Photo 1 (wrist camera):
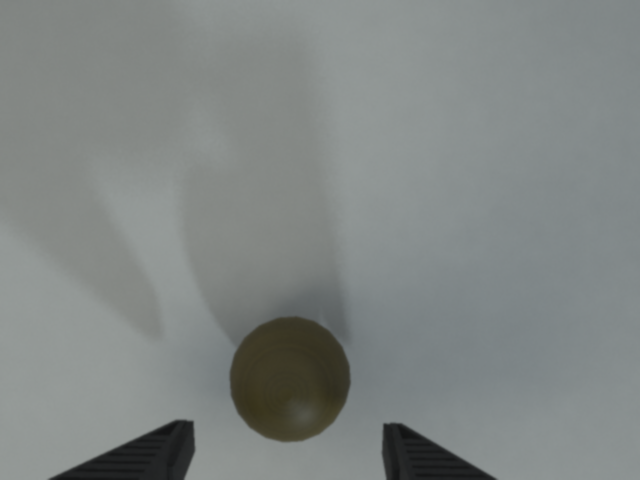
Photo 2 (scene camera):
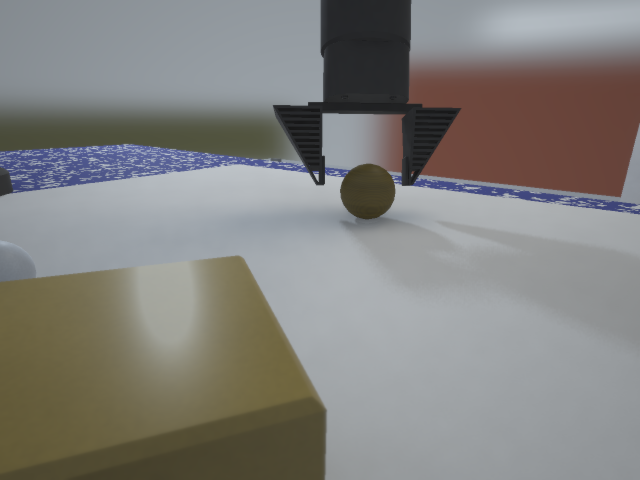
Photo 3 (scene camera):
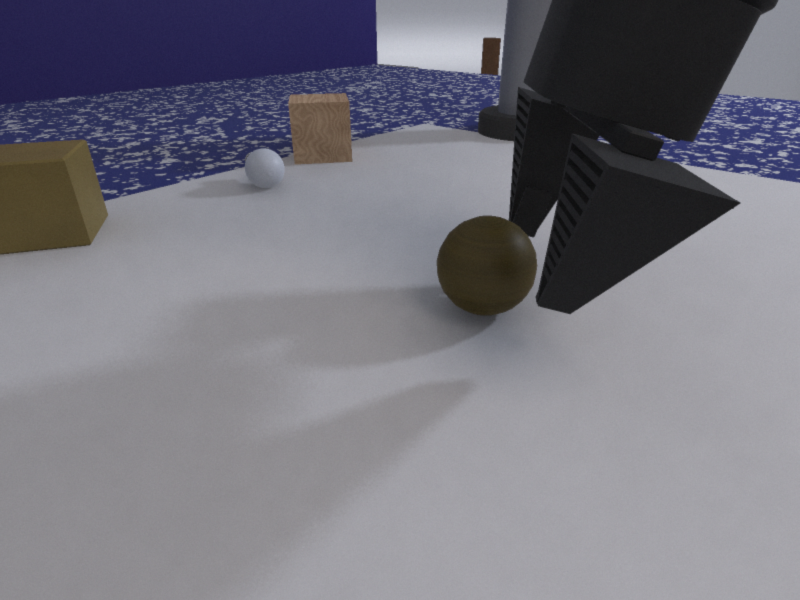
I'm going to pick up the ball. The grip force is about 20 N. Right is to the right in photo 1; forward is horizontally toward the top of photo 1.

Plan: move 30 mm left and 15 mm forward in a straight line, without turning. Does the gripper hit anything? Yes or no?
Yes
